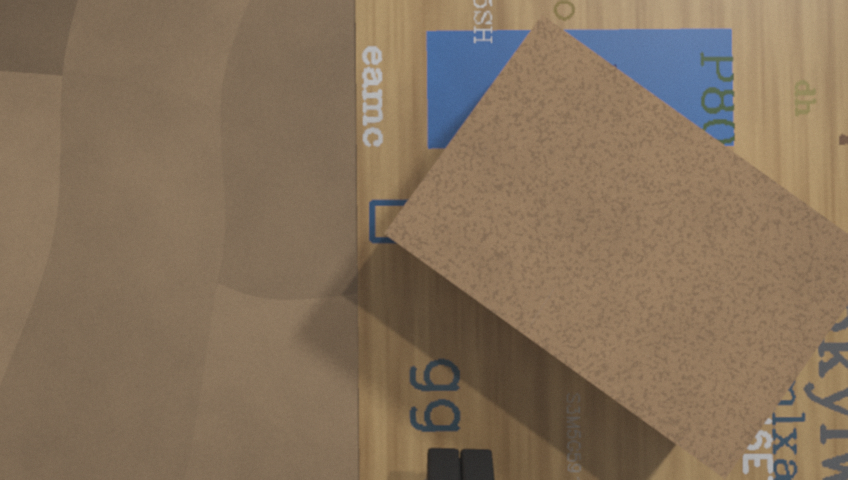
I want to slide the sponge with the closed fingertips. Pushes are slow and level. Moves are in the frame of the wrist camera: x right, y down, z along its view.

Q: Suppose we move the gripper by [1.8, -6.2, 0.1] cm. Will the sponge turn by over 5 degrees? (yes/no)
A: yes

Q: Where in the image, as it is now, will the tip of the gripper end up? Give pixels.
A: [533, 207]

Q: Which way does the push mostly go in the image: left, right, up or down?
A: up
